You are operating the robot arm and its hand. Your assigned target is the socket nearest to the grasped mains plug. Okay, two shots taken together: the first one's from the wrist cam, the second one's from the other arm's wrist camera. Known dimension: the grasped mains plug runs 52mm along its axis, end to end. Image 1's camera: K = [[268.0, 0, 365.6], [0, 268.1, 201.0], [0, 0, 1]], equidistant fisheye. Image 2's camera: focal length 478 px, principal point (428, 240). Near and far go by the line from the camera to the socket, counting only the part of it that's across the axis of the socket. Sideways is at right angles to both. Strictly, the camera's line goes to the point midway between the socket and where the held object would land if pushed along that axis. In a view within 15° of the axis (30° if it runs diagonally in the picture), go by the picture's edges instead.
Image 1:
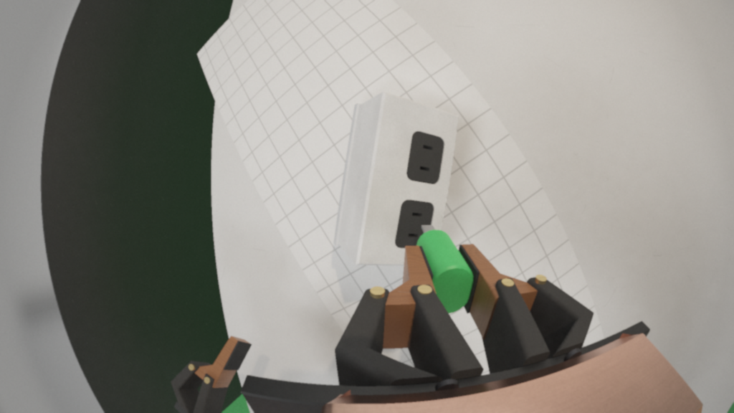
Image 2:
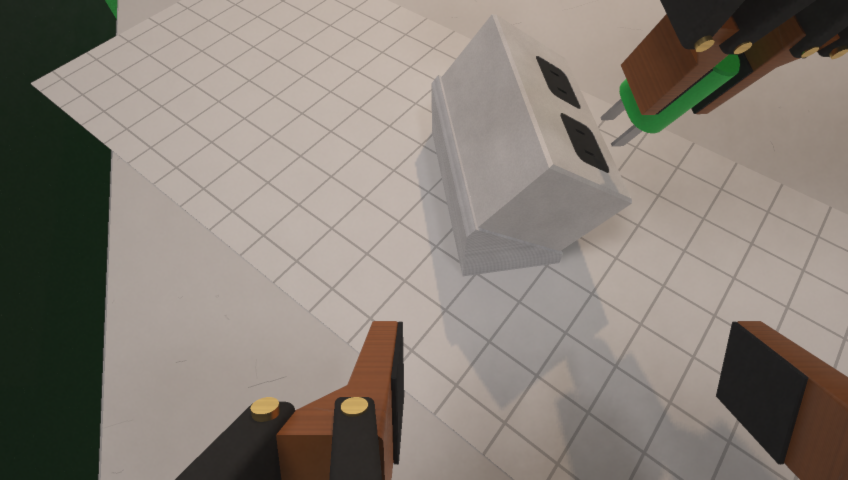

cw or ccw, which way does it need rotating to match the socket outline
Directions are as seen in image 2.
cw
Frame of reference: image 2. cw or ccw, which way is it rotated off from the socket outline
ccw
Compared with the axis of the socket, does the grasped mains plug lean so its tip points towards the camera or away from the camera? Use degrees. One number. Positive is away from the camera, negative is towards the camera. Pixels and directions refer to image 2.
+21.6
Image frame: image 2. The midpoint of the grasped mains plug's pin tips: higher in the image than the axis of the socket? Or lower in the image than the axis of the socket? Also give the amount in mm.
Lower, 4 mm
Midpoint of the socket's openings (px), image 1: (415, 225)
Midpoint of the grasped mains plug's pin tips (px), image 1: (425, 236)
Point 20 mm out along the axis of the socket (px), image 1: (433, 233)
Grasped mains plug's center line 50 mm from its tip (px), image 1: (450, 289)
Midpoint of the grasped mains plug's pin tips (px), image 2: (611, 132)
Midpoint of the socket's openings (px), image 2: (585, 142)
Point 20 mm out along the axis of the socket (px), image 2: (622, 111)
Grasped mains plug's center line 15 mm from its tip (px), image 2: (636, 110)
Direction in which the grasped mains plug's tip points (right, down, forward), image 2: [-0.32, 0.36, 0.88]
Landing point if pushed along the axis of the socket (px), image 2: (589, 149)
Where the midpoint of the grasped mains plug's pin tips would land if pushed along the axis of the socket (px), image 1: (415, 231)
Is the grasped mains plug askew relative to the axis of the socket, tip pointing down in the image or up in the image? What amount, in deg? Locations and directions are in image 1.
Up, 17.1 degrees
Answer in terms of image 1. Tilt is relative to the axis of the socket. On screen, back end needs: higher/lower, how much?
Higher, 17.1°
